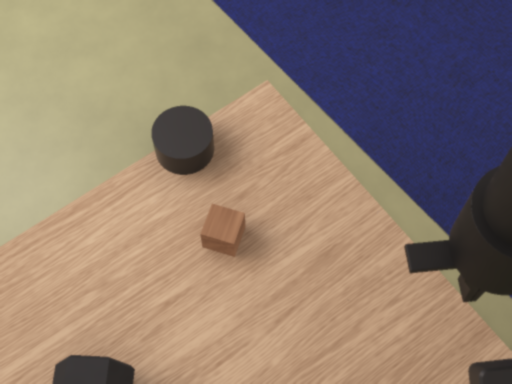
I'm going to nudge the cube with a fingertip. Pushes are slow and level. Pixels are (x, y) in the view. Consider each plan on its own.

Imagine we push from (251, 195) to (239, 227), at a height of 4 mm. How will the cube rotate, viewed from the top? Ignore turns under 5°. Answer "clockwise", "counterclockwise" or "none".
clockwise

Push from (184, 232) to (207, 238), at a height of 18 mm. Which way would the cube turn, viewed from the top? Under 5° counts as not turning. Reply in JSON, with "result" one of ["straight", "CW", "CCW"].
{"result": "CCW"}

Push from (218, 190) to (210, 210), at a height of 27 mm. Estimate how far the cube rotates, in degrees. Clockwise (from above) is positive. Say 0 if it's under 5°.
-27

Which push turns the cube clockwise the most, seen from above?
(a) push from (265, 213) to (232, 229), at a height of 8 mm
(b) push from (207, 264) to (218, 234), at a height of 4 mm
(b)
